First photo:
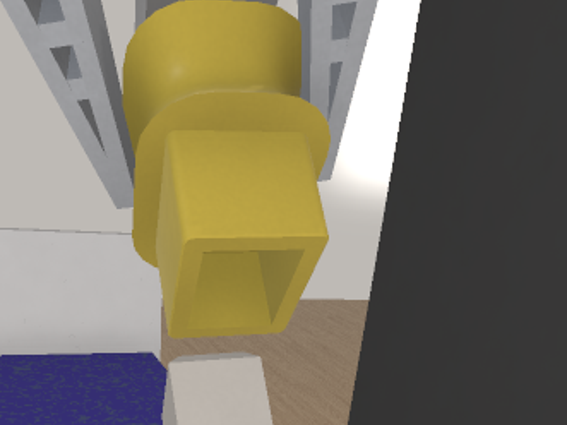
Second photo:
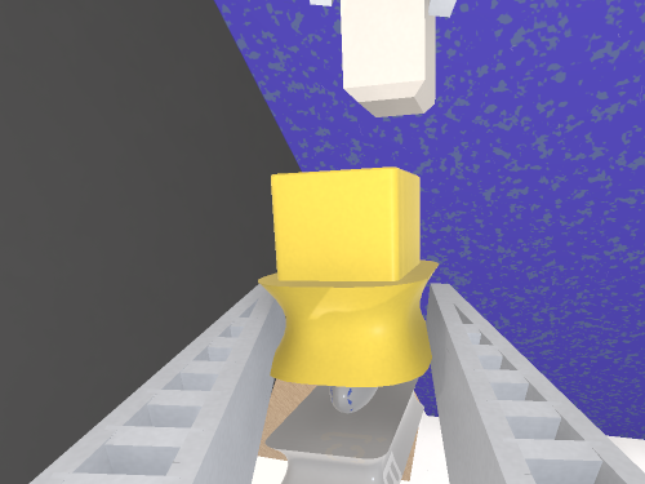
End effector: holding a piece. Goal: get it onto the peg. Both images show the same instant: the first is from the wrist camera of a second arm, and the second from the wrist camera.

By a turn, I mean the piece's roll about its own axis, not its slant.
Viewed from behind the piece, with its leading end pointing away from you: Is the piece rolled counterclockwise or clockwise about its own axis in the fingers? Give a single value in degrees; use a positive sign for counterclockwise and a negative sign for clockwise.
15

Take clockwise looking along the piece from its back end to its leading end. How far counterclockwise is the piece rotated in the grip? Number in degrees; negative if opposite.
15

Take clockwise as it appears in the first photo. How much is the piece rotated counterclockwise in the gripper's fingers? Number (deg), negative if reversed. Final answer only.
-15
